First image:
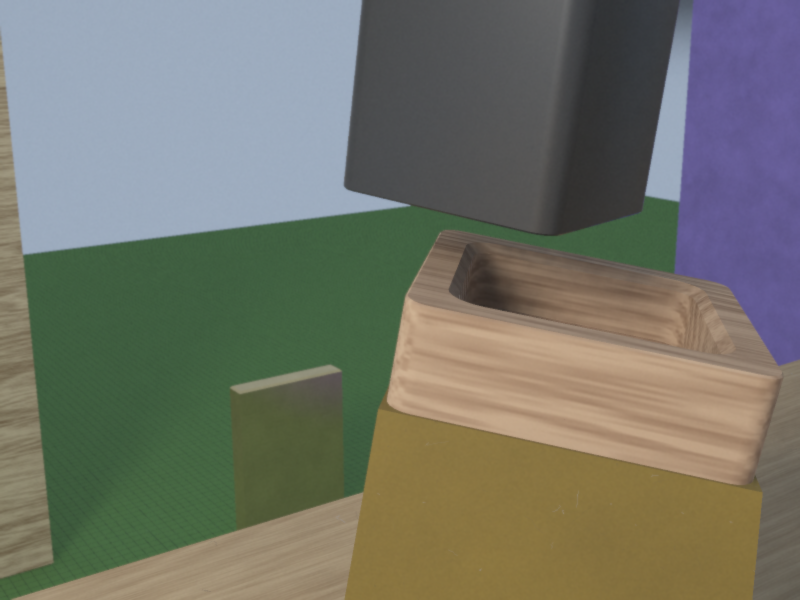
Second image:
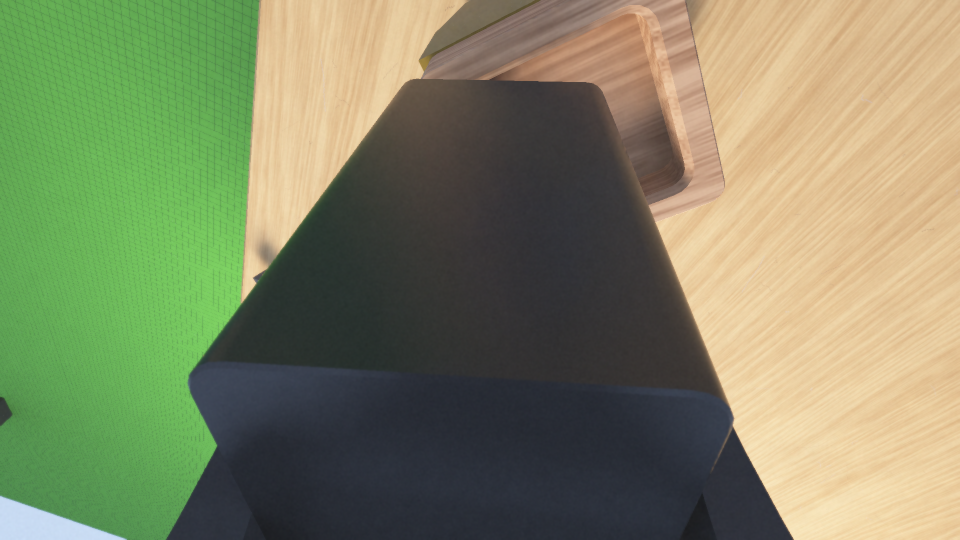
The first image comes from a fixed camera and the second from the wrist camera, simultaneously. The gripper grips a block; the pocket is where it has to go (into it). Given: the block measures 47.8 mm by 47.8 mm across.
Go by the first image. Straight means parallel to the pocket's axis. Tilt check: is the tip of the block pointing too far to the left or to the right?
right
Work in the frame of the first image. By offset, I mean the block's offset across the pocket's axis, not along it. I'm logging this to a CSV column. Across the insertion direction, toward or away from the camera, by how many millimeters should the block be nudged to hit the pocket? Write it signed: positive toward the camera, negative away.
5
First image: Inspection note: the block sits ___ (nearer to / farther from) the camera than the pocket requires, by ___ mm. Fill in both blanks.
Farther from, 5 mm
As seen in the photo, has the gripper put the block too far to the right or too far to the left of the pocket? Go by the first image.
It has put it too far to the left.
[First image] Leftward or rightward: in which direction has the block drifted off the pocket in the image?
Leftward
